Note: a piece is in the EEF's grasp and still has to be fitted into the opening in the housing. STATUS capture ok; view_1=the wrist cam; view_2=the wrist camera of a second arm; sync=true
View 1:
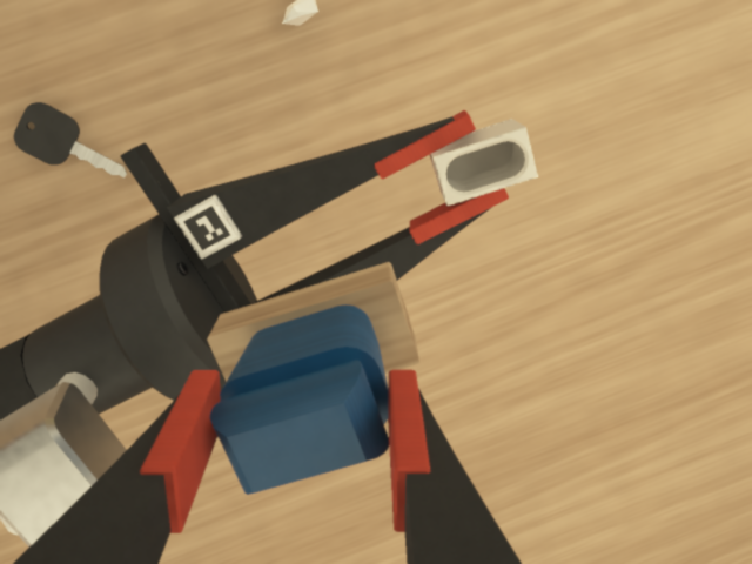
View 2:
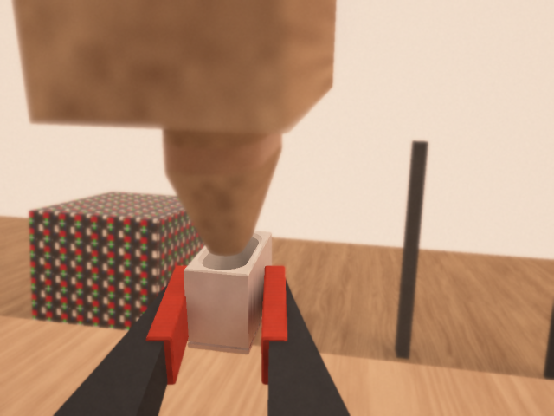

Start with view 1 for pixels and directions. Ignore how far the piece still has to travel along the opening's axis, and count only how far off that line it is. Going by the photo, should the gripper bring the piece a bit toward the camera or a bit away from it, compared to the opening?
A bit toward the camera, 24 mm.

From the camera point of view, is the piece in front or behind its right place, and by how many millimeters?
Behind, 24 mm

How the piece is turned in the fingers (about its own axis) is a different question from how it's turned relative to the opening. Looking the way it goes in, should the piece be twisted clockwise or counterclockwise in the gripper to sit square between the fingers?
It should be twisted clockwise in the gripper.

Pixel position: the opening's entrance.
(485, 167)

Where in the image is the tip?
(322, 299)

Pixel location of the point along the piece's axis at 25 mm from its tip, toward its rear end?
(317, 334)

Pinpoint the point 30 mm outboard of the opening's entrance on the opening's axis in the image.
(503, 186)

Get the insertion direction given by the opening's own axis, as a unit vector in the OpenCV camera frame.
[-0.01, -0.34, 0.94]

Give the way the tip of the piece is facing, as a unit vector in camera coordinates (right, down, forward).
[-0.01, -0.34, 0.94]

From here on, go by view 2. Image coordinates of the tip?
(231, 241)

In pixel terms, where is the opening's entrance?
(231, 248)

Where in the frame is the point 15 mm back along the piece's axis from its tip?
(229, 138)

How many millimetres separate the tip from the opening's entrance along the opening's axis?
28 mm

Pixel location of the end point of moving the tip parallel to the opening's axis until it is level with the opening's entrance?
(234, 399)

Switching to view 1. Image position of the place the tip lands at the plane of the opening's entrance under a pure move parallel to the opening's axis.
(327, 270)

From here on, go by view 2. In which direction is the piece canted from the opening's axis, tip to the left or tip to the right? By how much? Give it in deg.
0.1° right

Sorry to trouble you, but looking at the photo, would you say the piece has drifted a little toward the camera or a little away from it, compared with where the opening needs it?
toward

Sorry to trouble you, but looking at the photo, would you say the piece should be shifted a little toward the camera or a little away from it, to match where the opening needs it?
away
